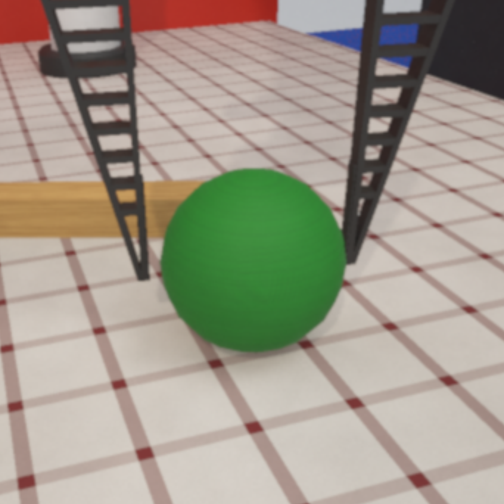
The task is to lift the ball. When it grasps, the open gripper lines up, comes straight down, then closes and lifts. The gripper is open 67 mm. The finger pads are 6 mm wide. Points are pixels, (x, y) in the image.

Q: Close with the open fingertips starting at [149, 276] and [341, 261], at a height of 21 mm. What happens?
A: It's held firmly, and lifts cleanly.
